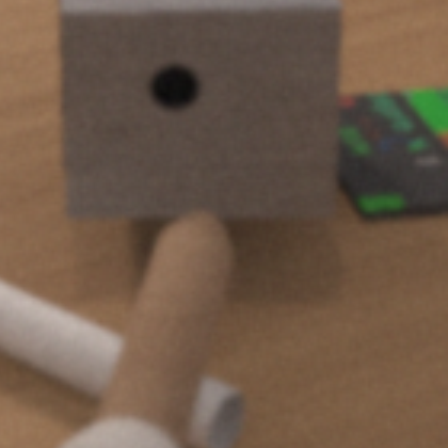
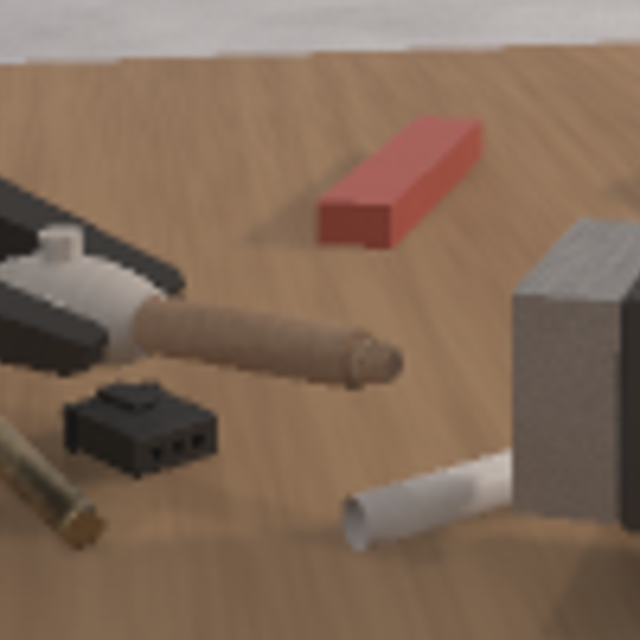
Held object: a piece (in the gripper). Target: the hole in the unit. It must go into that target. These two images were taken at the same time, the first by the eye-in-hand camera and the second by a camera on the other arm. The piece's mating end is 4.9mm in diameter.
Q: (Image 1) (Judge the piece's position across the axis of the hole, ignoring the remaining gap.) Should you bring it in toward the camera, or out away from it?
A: In toward the camera
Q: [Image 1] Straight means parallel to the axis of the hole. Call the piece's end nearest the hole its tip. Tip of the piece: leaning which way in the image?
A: Right
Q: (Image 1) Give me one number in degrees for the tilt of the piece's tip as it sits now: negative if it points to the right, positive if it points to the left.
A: -13°
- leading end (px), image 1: (202, 227)
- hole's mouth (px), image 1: (174, 87)
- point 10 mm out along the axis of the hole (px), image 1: (180, 130)
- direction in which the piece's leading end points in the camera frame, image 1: [0.30, -0.35, 0.89]
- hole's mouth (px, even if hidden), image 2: (553, 321)
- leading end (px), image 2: (394, 365)
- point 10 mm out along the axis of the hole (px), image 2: (465, 314)
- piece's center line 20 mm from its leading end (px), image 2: (247, 340)
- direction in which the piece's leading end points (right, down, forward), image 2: [0.91, 0.11, -0.41]
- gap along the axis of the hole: 17.9 mm
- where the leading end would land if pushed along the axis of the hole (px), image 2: (549, 379)
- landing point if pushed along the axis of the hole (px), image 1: (189, 141)
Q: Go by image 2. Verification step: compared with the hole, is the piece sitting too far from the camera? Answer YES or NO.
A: YES
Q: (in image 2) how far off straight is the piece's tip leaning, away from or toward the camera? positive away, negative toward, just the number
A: -13°
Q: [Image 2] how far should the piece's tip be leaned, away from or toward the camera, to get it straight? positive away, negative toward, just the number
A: +13°
